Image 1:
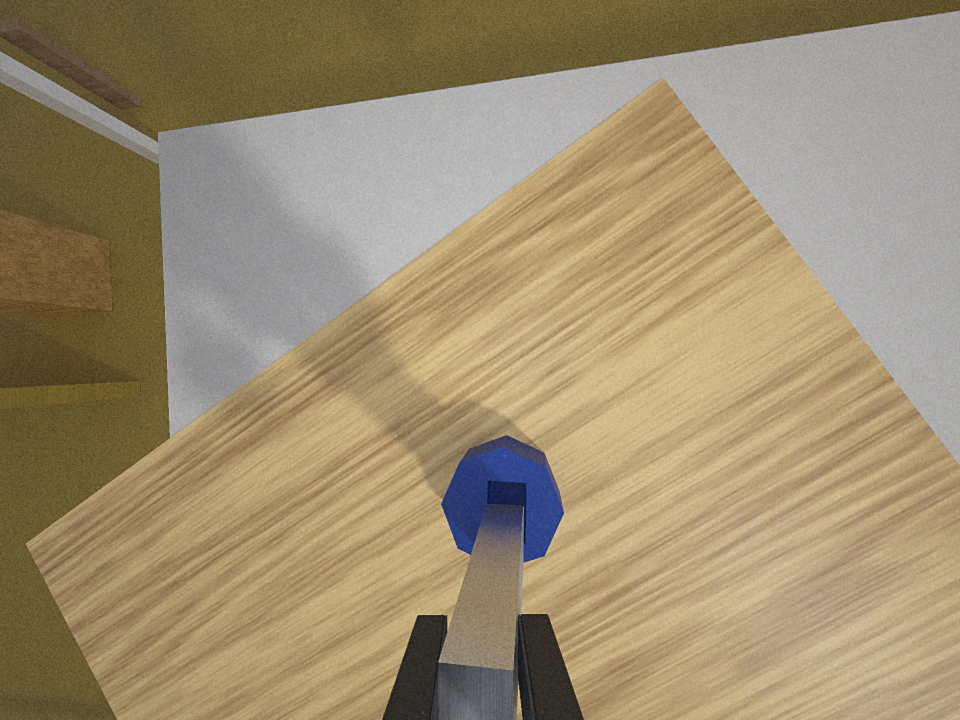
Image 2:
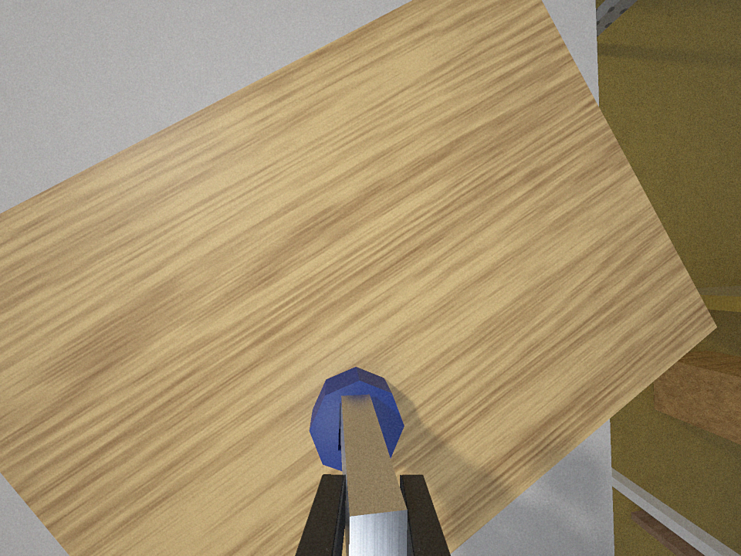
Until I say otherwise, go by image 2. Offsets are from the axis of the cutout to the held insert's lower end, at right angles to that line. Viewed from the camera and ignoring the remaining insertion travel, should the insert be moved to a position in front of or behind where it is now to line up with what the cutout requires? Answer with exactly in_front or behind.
behind

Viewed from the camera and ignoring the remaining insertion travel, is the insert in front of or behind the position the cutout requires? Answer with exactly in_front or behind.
in_front

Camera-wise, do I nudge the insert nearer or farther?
farther

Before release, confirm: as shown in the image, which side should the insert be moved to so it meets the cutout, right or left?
Left
